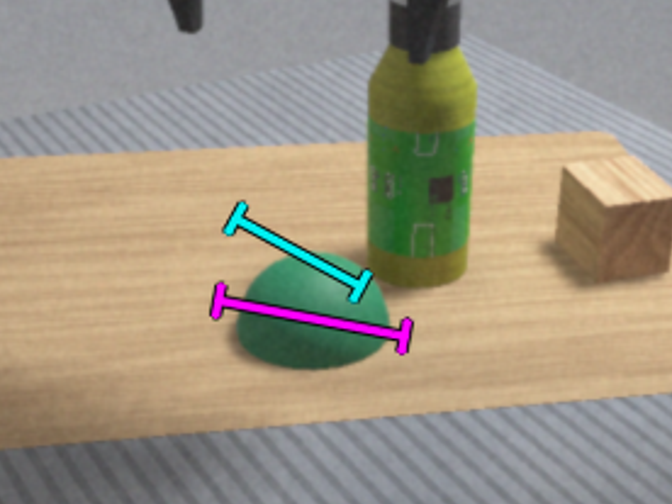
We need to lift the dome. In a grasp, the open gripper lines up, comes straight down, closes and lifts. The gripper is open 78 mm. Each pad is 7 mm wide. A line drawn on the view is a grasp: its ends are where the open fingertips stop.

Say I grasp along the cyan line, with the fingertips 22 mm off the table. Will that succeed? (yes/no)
no
